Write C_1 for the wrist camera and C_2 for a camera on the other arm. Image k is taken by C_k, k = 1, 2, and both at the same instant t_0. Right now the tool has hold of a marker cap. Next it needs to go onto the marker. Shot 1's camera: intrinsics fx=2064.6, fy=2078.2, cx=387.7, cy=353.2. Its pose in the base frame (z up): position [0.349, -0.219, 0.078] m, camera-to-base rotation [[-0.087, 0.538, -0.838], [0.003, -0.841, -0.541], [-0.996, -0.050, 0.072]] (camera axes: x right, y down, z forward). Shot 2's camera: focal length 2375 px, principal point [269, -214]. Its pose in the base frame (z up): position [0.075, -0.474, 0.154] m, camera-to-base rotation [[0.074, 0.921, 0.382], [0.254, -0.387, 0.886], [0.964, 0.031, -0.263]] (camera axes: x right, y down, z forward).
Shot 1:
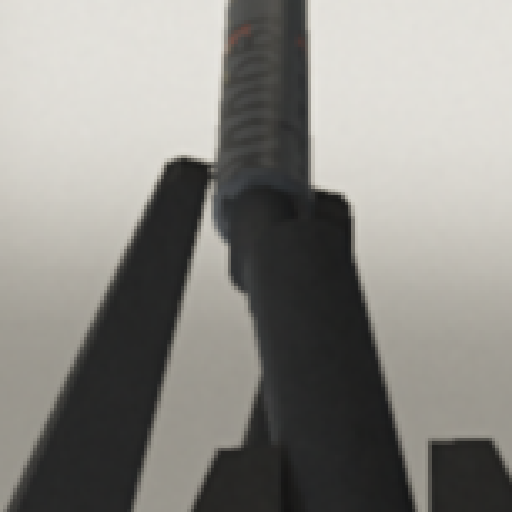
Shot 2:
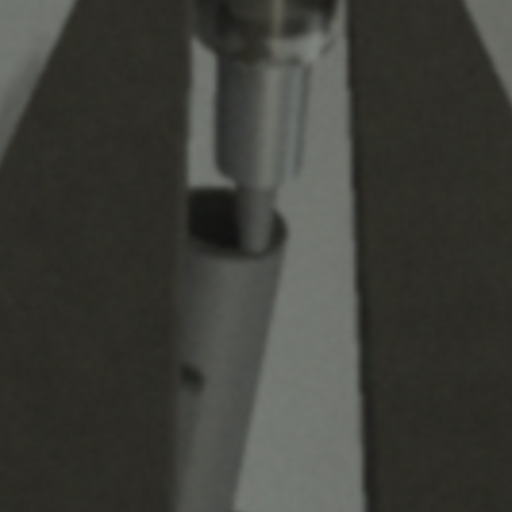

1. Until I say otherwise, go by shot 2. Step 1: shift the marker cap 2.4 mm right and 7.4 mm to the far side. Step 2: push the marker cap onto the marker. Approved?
Not yet. That move goes the wrong way. Tilt the marker cap's tail end 7° right and 2° to the far side, pivoting on its leading end. Move the marker cap 2.4 mm right and 7.4 mm to the near side. Then slide it straight on.
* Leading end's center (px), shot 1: [300, 264]
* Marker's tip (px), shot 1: [259, 308]
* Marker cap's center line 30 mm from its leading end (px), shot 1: [340, 465]
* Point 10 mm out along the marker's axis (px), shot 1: [258, 364]
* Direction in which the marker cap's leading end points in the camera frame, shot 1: [-0.15, -0.59, 0.80]
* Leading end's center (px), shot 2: [224, 219]
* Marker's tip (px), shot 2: [253, 244]
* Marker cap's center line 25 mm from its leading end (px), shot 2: [177, 469]
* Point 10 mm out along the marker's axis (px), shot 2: [248, 349]
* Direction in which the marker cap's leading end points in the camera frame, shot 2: [0.17, -0.91, -0.38]
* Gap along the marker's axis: 3.0 mm
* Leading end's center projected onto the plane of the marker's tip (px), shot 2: [226, 188]
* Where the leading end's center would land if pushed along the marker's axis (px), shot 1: [299, 248]

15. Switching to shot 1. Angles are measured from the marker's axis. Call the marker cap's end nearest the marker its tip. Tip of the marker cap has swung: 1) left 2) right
1

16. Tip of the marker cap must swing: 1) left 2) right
2
